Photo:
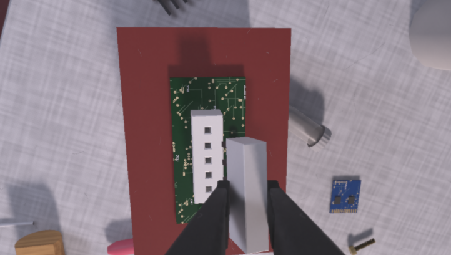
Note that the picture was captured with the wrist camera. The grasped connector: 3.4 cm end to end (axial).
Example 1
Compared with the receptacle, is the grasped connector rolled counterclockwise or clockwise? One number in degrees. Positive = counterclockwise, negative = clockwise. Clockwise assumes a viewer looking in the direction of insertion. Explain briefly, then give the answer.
Across its leading end, its midline runs from (223, 141) to (226, 216)
Matched to the receptacle, that would run from (223, 141) to (226, 216)
So it's rolled about 0°
So: 0
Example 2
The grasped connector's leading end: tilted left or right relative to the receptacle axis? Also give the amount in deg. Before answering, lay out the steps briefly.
Leading end at (225, 179)
30 mm back along its center line: (251, 196)
If it were straight, that would be at (235, 207)
The difference has a component of 19.4 px right
At about 2.69 px/mm, that's 19.4 / 2.69 = 7.2 mm
Its rear end leans asin(7.2 / 30) = 14° that way, so its leading end points left
So: 14 degrees left
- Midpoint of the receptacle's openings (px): (208, 160)
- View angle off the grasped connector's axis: 23 degrees
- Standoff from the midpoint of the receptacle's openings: 29.5 mm
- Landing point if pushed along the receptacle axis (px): (218, 159)
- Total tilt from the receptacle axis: 14 degrees
